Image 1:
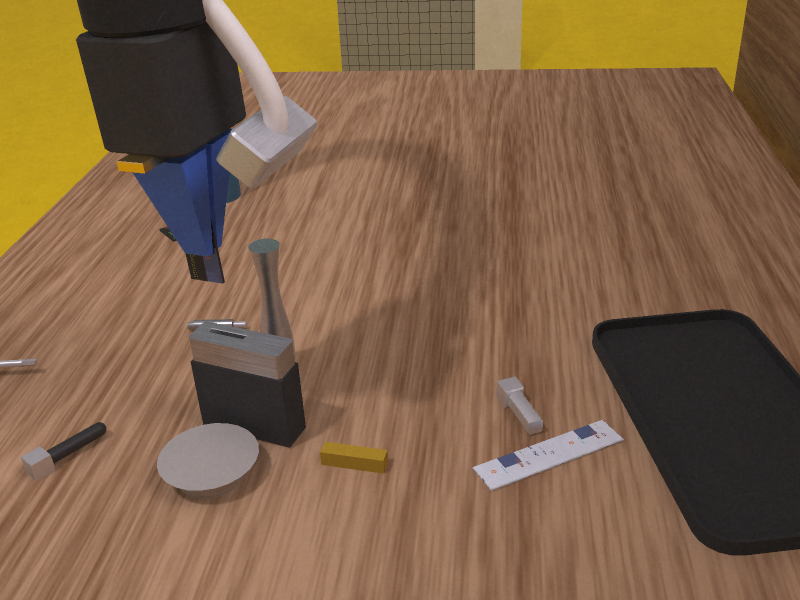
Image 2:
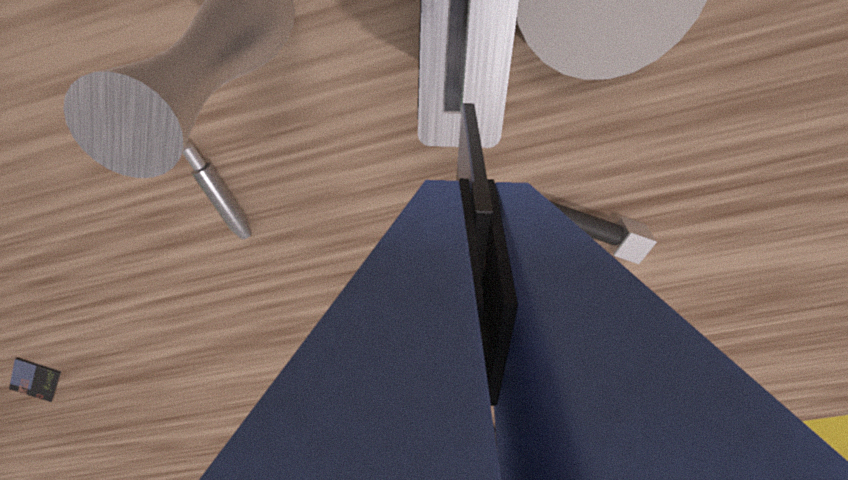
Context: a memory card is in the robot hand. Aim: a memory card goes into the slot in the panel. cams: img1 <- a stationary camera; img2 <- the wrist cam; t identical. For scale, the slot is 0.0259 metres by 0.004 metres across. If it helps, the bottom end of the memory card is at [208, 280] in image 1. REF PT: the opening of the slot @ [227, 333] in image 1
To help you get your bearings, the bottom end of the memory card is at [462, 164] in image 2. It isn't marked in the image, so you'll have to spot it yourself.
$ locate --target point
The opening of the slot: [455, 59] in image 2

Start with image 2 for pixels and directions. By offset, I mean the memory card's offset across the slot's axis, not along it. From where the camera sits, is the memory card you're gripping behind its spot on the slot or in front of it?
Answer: Behind
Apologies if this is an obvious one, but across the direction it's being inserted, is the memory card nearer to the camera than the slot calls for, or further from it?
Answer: further
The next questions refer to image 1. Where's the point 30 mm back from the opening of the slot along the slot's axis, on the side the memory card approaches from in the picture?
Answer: [220, 293]
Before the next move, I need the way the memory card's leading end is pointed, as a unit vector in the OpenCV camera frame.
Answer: [0.08, 0.86, 0.50]
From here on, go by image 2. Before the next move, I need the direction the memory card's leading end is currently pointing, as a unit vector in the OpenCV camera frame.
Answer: [0.01, -0.62, 0.78]
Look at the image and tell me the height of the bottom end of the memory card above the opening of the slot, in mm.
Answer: 38.3 mm
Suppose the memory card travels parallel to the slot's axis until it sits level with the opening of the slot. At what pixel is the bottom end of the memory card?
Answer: [454, 91]
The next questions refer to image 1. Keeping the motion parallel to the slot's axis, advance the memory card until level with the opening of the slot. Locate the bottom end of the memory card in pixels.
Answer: [217, 331]
